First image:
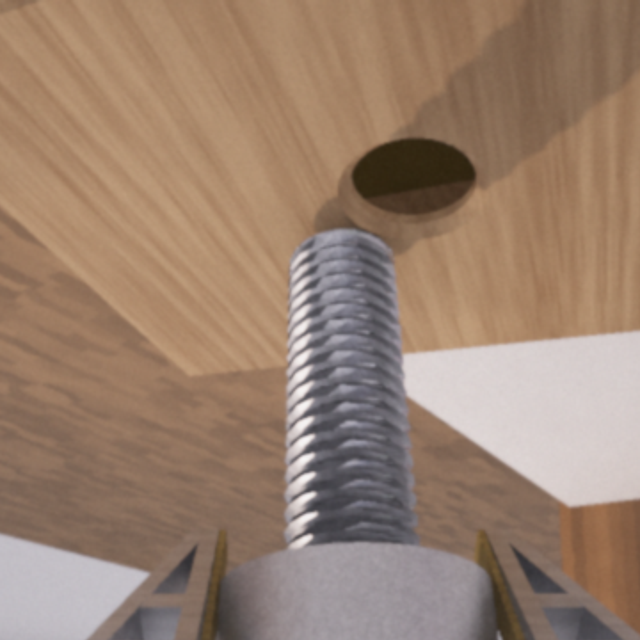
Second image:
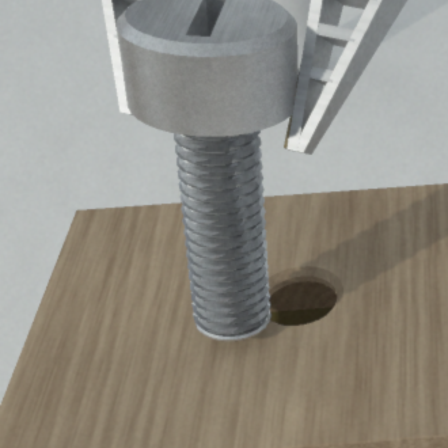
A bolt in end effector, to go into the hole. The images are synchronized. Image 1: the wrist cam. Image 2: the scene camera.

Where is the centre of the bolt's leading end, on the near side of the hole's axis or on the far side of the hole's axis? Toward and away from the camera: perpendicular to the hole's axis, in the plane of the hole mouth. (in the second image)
near side
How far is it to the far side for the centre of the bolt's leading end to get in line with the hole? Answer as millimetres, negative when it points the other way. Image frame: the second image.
7.4
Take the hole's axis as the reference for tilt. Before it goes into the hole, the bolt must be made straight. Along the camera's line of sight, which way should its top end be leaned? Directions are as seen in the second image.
Toward the camera
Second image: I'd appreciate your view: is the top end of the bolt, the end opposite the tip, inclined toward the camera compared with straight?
No
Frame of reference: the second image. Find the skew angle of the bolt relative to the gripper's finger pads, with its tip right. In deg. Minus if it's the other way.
0
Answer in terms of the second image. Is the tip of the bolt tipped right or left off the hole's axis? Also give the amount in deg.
left, 9 degrees
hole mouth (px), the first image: (412, 193)
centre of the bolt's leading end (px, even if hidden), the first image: (341, 264)
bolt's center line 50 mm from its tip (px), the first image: (350, 512)
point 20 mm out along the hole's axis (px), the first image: (408, 297)
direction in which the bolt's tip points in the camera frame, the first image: [0.00, -0.86, 0.52]
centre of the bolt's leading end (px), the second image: (232, 320)
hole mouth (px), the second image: (298, 295)
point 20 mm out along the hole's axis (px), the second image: (285, 238)
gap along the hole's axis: 3.2 mm
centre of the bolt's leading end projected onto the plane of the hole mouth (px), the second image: (235, 329)
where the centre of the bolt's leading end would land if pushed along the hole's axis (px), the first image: (342, 250)
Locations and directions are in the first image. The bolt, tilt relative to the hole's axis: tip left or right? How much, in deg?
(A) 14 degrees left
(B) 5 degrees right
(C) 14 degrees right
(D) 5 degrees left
D
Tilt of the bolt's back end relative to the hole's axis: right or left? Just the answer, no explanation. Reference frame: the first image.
right
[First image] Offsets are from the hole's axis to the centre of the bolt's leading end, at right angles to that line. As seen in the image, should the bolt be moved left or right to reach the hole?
Right
